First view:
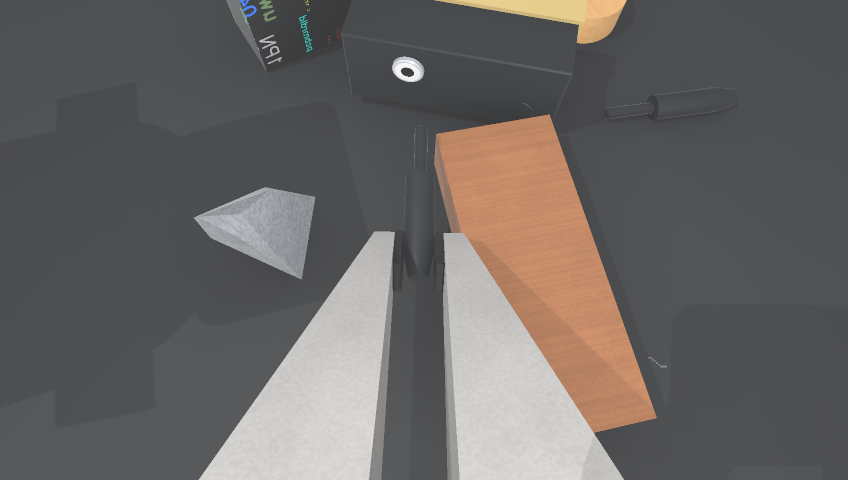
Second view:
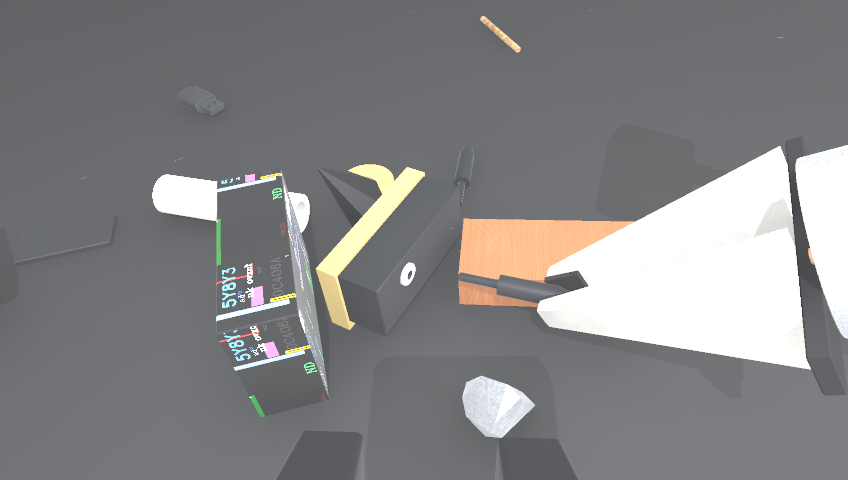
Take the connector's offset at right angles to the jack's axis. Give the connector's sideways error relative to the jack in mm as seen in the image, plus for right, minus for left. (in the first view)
+8.7 mm
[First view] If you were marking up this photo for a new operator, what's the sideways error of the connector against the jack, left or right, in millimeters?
Right, 8.7 mm
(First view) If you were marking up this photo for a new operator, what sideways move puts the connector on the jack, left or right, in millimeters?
Left, 8.7 mm
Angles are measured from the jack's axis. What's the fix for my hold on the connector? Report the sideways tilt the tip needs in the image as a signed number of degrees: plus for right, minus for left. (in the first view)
11°
